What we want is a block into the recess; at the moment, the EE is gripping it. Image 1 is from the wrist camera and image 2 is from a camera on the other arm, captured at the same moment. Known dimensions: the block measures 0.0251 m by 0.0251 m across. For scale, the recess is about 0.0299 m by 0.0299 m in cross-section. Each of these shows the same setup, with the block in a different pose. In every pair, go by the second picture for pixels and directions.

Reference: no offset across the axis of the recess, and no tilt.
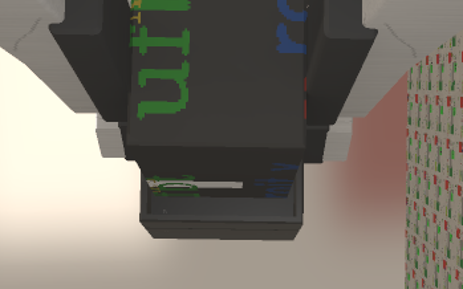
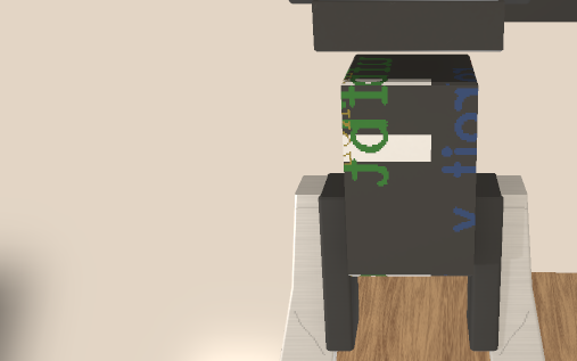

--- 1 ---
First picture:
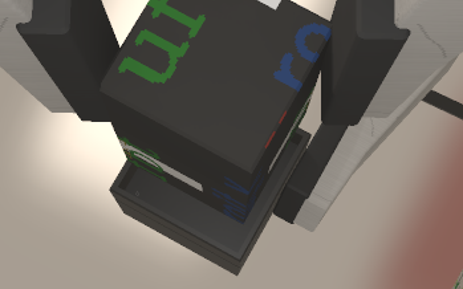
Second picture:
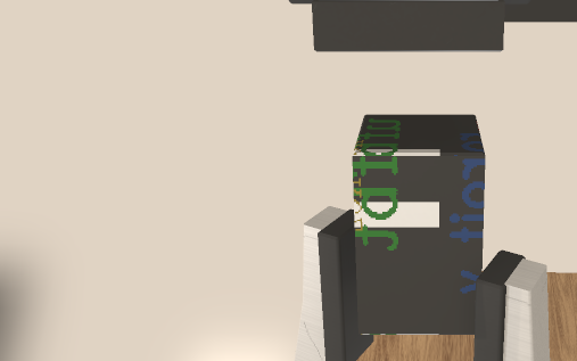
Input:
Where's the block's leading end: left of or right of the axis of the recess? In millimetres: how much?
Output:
1.7 mm right
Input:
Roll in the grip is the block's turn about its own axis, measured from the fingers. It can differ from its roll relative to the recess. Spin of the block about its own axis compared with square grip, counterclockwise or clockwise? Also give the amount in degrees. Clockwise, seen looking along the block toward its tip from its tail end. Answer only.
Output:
28° clockwise
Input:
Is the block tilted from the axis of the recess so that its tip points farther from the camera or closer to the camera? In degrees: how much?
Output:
0°
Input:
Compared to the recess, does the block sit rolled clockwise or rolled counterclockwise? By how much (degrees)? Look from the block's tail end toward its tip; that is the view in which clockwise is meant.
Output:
0°
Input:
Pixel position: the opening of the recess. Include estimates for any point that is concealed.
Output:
(410, 34)
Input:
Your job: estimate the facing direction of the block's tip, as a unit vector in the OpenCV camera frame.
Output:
[0.00, -0.96, -0.29]

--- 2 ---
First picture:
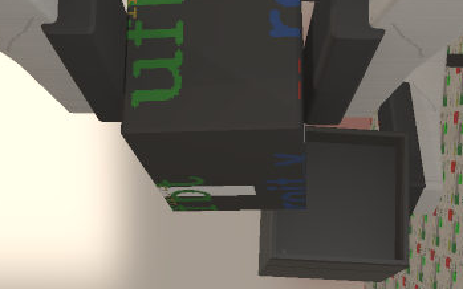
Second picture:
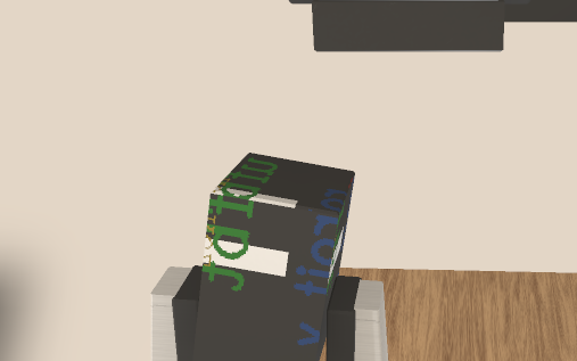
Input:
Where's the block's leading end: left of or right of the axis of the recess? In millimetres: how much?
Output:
25.7 mm left
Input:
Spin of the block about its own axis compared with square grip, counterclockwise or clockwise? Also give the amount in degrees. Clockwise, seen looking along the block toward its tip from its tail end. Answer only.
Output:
0°
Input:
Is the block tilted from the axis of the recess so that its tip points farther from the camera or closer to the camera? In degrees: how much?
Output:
2° farther
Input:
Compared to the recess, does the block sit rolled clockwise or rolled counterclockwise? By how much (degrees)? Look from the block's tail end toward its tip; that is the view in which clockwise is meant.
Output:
2° counterclockwise
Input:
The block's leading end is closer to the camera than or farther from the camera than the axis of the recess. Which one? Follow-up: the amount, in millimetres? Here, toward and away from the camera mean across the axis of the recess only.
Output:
3.6 mm farther
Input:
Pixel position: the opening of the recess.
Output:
(410, 34)
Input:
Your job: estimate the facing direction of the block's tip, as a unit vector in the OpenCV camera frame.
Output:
[0.18, -0.95, -0.24]

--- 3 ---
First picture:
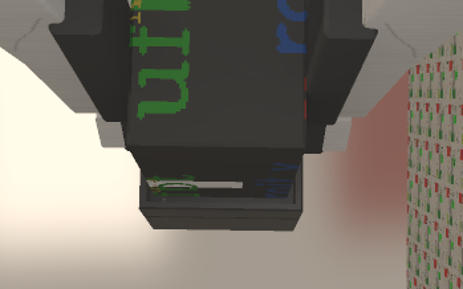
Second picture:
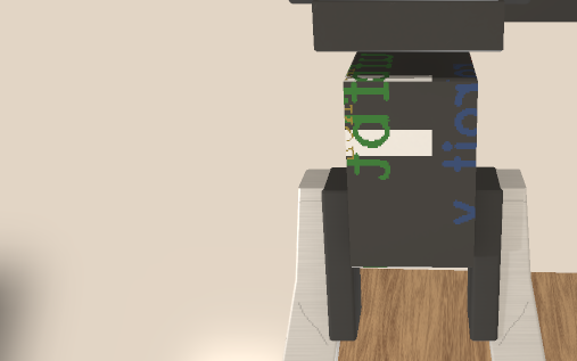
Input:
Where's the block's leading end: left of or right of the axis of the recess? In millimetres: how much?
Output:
0.2 mm right
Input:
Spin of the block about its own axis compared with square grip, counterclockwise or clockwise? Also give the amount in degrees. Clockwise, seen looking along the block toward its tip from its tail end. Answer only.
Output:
0°
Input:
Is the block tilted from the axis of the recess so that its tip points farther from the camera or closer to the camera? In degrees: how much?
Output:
1° closer
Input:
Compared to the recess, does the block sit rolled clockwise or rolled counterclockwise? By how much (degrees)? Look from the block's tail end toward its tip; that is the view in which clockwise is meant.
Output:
0°
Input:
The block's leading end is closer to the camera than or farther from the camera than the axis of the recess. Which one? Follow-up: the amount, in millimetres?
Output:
2.6 mm farther
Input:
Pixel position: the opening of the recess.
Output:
(410, 34)
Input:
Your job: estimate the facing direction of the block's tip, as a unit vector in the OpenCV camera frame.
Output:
[0.00, -0.95, -0.30]

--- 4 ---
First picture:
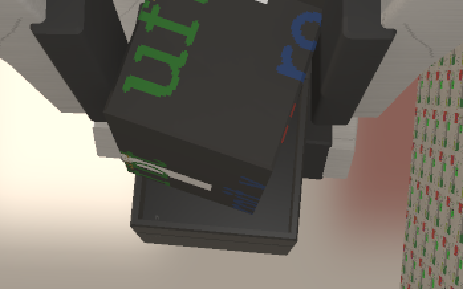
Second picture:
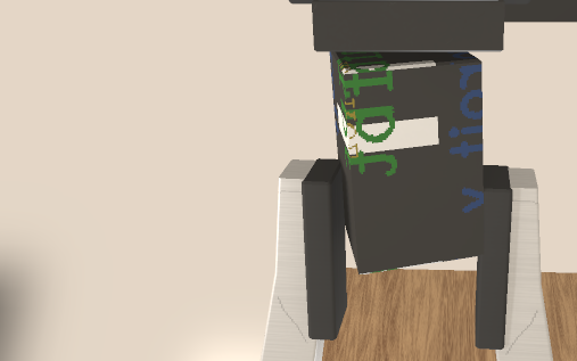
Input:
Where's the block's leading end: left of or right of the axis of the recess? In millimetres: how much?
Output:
2.1 mm left
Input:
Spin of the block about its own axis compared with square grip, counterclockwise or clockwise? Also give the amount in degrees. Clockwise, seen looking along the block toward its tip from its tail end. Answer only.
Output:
18° clockwise
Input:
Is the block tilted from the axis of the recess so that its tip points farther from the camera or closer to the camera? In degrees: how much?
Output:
0°
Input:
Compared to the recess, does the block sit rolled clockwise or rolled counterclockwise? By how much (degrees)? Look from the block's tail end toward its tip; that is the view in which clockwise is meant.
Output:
14° clockwise
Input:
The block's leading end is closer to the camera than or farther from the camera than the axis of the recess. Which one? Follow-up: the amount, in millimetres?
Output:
2.5 mm closer
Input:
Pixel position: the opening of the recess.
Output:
(410, 34)
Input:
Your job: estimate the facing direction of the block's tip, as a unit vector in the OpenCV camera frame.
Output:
[-0.04, -0.96, -0.29]
